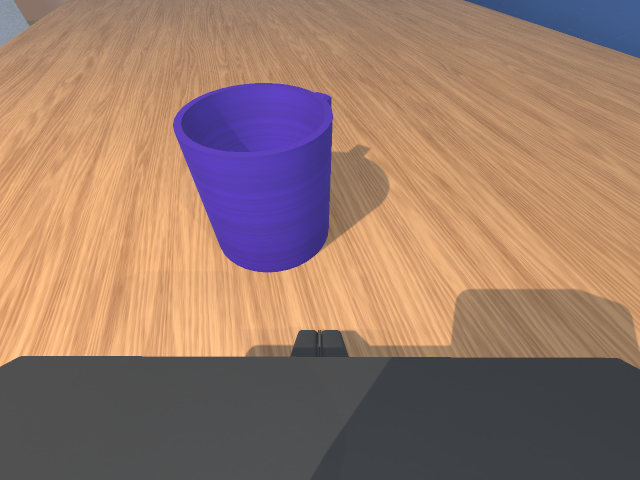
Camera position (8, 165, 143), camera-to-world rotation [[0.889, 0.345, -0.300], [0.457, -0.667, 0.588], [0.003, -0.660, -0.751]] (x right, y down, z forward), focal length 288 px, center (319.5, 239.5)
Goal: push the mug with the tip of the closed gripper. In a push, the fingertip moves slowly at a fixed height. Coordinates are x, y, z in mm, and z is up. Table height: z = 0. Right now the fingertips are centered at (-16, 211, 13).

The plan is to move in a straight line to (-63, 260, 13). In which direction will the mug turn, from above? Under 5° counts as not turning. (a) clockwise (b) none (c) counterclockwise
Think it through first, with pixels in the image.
The push goes from (319, 342) to (287, 236).
In the image, it goes mostly up.
The center of mass is at (273, 183). Projected to the push's height, it's at (277, 208).
The push's line passes through the center of mass.
Pushing up, through the center of mass, slides it with almost no turn.
Answer: b

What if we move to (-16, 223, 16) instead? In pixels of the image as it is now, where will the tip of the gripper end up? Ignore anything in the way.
(331, 318)
